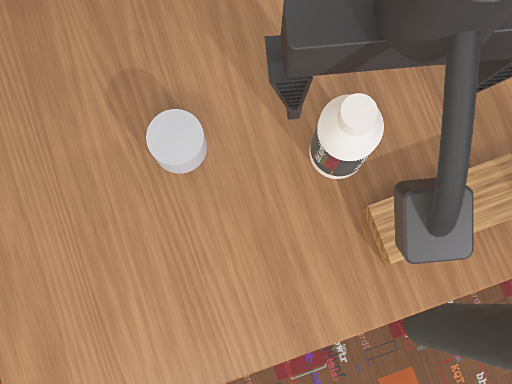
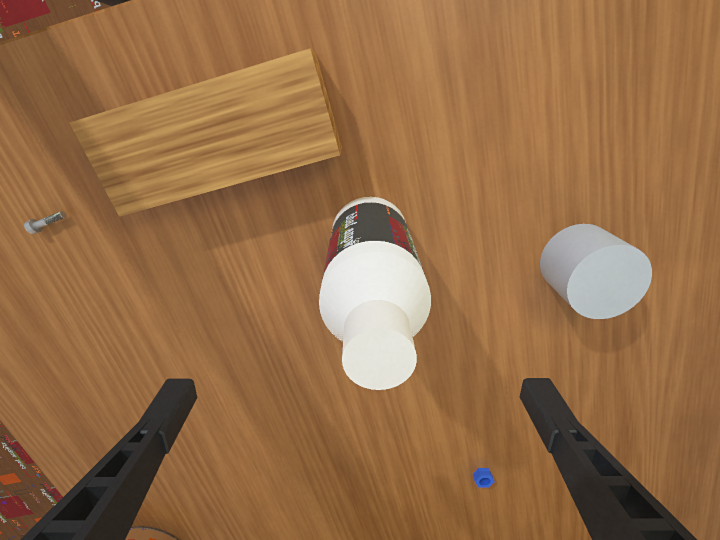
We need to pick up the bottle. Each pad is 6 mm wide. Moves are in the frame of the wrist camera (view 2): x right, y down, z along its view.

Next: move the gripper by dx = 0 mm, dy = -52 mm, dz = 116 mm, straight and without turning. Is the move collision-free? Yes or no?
Yes
